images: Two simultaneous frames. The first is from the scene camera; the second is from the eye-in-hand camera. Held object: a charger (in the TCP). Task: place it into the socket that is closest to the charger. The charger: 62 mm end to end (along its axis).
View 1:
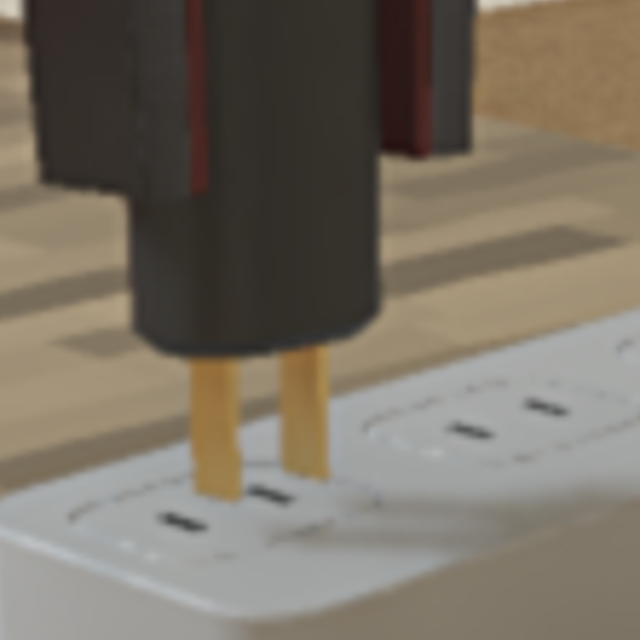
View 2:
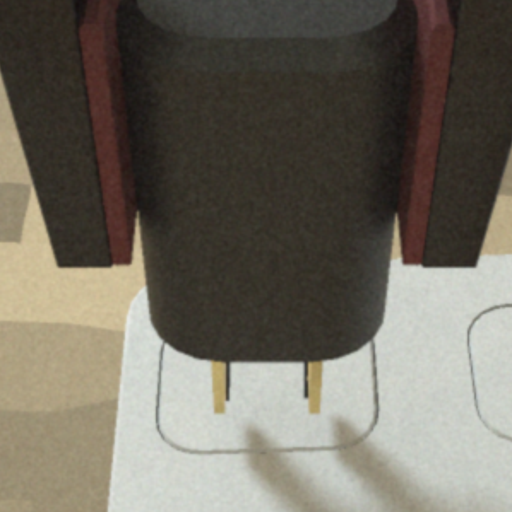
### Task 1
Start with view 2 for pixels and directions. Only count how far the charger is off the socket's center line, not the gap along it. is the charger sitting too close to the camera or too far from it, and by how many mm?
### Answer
too close to the camera, 5.9 mm
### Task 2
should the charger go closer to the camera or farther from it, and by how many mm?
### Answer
farther from the camera, 5.9 mm
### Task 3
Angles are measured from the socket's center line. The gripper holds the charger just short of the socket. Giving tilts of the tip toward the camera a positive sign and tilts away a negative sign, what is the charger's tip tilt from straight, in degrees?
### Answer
+2°
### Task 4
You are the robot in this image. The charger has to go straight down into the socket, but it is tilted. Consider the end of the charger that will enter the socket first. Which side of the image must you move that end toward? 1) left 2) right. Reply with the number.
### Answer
2
